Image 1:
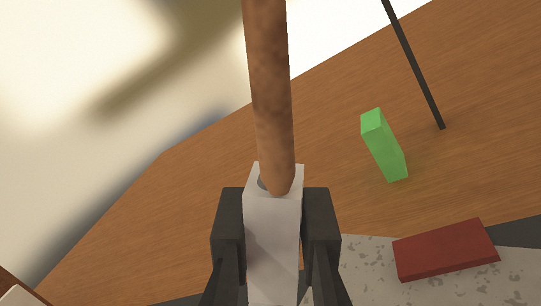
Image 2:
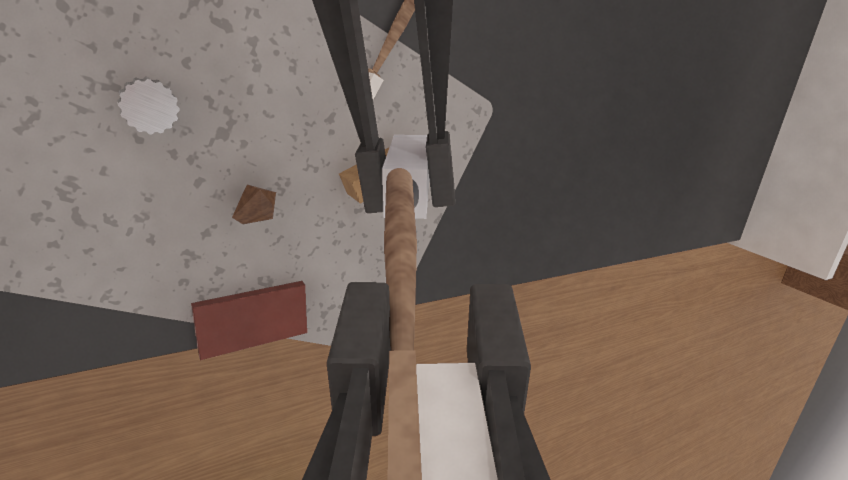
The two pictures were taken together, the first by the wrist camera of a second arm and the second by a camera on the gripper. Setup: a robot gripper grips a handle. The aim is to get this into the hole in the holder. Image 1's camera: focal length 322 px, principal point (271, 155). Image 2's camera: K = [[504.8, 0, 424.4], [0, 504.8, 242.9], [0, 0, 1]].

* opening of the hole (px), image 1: (275, 178)
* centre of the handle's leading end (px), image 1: (279, 189)
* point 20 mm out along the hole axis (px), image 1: (275, 99)
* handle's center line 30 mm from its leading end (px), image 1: (268, 52)
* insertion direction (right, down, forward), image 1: [0.01, 0.88, 0.48]
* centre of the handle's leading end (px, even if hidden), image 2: (399, 179)
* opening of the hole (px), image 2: (404, 194)
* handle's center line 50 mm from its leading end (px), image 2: (400, 269)
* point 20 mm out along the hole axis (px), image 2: (399, 221)
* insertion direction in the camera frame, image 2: [0.03, -0.45, 0.89]
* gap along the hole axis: 0.0004 m
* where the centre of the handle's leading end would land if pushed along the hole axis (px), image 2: (399, 178)
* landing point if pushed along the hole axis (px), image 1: (279, 190)

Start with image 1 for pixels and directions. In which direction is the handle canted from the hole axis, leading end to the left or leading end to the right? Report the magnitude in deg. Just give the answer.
right, 5°

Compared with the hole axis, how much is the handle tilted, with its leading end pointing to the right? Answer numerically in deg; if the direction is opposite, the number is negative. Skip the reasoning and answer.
5

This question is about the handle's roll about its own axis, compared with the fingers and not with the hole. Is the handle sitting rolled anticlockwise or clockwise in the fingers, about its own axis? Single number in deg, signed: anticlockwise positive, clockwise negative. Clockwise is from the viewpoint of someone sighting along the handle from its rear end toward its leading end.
-1

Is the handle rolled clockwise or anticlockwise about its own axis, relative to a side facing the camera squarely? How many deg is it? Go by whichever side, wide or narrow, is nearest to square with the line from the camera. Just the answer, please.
clockwise, 9°

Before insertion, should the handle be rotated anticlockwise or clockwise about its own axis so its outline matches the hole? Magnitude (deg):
0°

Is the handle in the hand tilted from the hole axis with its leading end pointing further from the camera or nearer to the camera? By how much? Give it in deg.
nearer, 4°

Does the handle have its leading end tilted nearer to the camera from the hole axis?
yes

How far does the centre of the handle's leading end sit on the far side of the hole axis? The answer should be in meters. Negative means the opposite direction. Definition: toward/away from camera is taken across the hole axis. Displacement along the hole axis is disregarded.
-0.0052
